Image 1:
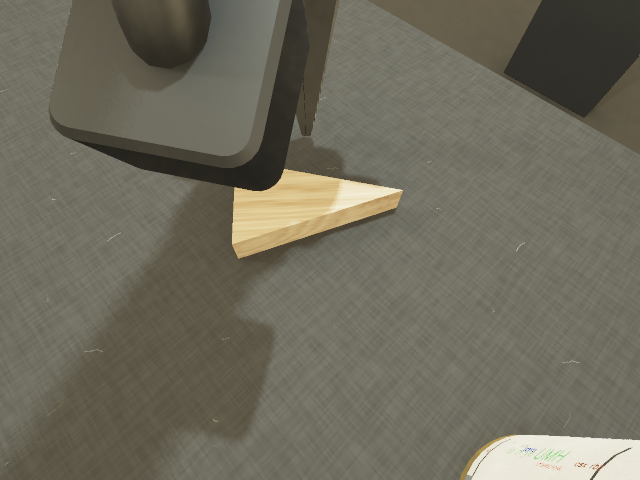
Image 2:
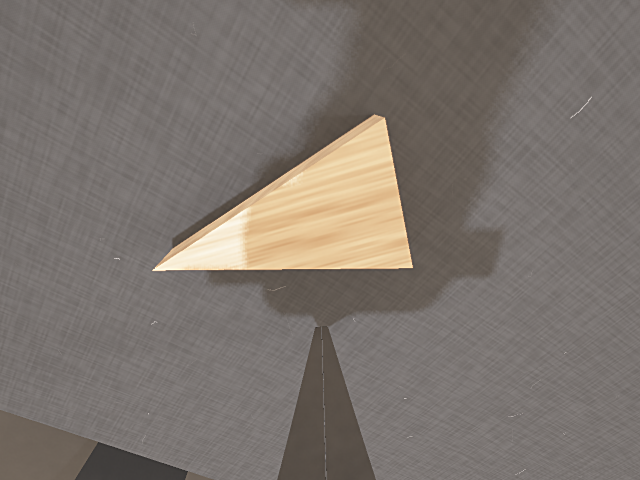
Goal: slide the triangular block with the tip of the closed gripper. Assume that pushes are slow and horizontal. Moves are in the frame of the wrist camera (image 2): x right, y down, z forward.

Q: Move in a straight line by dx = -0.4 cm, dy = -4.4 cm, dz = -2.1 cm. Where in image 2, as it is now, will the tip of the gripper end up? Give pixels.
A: (312, 229)

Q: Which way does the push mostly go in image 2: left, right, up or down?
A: up

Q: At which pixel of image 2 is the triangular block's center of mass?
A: (312, 216)

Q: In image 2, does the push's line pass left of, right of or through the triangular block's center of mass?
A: Through it

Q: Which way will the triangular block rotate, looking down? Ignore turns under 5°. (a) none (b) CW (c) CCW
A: a
